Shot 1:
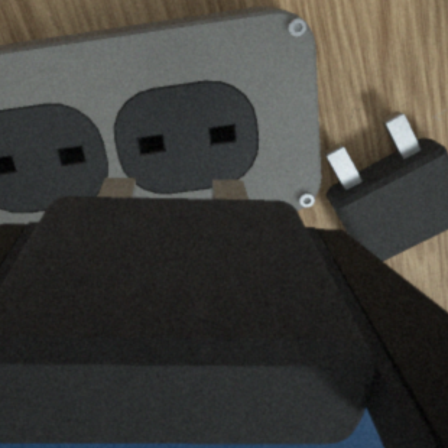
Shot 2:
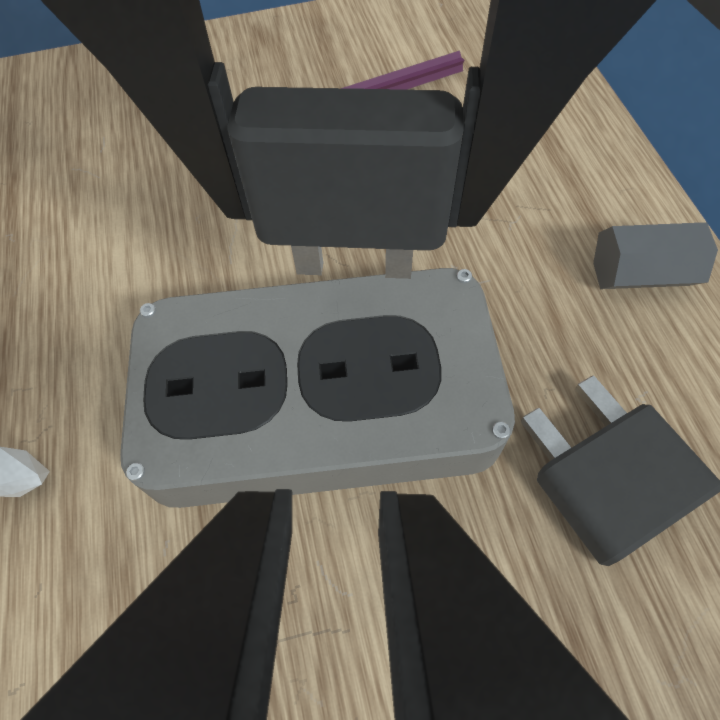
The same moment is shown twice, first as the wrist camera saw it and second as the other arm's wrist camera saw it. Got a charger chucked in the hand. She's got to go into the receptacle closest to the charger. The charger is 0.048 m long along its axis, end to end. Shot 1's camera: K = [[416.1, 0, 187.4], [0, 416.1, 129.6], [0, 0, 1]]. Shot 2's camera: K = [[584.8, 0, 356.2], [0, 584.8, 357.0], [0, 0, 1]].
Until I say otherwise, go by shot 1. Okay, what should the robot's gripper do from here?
Turn the charger 10° counterclockwise, as seen from its tail end. Move the charger 3.1 mm right and 5.2 mm to the far side. Then guide it straight in.
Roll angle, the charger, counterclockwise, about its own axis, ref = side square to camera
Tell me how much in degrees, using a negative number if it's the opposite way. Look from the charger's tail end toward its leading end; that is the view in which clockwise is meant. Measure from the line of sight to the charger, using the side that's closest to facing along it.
0
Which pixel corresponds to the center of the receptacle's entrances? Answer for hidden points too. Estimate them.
(186, 140)
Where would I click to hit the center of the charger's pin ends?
(174, 186)
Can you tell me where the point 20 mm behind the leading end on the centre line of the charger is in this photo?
(172, 243)
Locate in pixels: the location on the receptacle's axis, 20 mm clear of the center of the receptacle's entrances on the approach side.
(187, 167)
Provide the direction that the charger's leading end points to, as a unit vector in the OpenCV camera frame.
[-0.02, -0.33, 0.94]
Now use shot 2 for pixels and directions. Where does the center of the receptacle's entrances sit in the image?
(368, 365)
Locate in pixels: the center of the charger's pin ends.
(354, 271)
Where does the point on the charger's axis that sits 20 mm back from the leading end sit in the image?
(351, 216)
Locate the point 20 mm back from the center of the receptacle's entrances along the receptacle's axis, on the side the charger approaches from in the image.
(367, 332)
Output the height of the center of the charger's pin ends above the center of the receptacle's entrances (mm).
40.9 mm
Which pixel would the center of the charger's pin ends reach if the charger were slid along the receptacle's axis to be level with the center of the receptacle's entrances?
(359, 350)
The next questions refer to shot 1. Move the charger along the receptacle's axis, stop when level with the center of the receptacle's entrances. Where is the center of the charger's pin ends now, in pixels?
(176, 123)
